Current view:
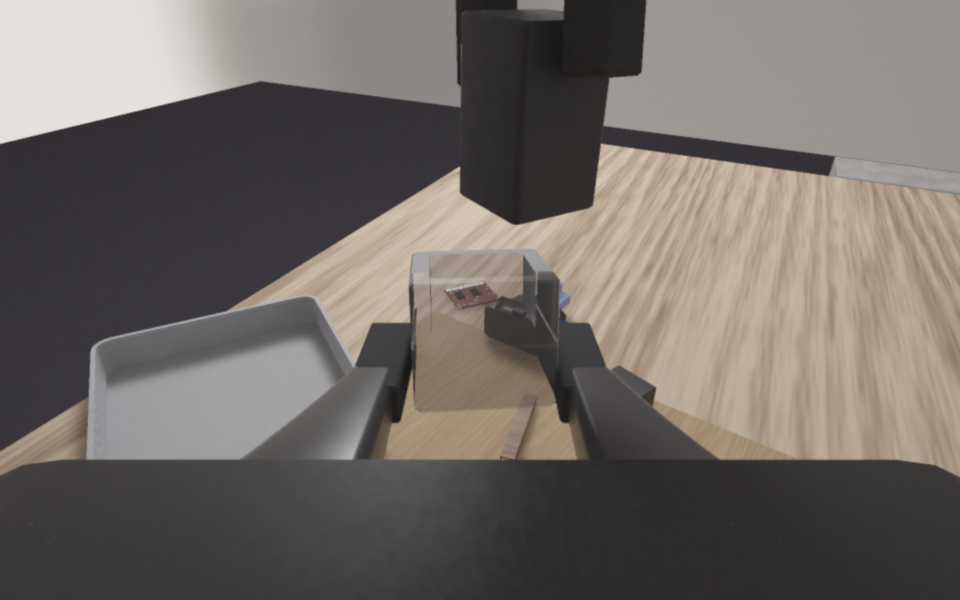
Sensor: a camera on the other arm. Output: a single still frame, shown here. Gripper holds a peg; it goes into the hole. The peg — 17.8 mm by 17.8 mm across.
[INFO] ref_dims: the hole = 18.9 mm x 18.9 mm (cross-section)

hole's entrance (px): [479, 264]
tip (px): [525, 201]
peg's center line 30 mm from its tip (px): [538, 14]
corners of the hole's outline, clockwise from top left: [429, 254], [521, 252], [537, 275], [429, 279]
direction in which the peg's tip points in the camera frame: [-0.03, 0.87, 0.50]
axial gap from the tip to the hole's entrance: 12 mm
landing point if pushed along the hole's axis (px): [524, 267]
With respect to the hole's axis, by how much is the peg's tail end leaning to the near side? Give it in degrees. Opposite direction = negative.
13
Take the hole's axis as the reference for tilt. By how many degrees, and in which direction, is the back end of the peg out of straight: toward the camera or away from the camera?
13°, toward the camera
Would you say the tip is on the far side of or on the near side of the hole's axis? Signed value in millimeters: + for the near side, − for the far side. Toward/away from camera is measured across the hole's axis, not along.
3
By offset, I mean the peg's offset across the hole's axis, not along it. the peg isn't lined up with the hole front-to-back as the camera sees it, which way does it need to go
back, away from the camera
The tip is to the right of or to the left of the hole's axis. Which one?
right
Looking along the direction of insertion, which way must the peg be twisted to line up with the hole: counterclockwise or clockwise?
clockwise
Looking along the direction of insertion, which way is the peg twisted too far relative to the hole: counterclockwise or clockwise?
counterclockwise
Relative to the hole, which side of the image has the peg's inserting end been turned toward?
Left
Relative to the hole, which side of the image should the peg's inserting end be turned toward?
Right
